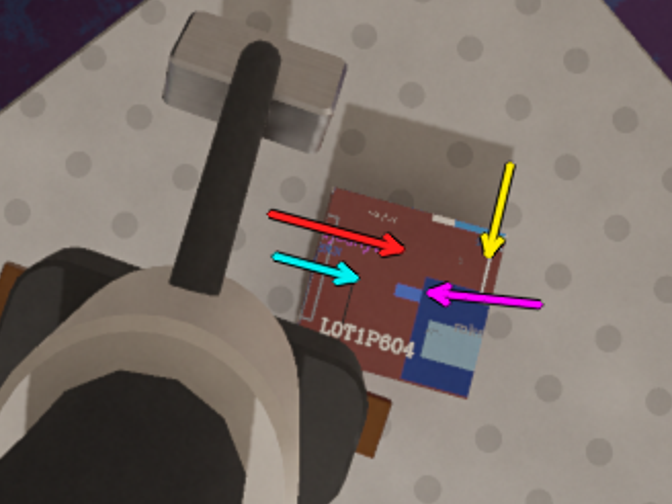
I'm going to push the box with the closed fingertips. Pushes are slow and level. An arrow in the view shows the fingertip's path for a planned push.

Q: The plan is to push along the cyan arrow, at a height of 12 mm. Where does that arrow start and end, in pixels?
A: From (275, 256) to (354, 277)

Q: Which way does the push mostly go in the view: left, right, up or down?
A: right

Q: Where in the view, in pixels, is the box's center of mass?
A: (397, 289)

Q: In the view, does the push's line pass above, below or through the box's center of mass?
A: Through it

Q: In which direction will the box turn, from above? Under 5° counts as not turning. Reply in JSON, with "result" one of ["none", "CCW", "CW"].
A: {"result": "none"}
